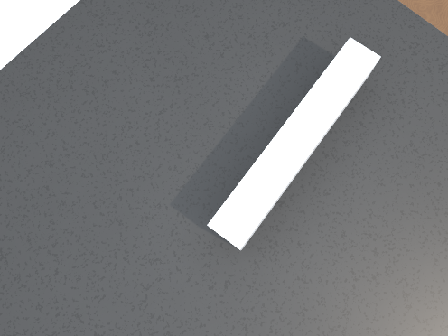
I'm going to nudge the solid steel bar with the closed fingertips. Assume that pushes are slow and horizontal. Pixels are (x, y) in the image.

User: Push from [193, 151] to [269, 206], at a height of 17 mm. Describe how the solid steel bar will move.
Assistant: It slides, and turns counterclockwise by about 20° (seen from above).

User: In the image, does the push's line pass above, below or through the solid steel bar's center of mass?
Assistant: Below it
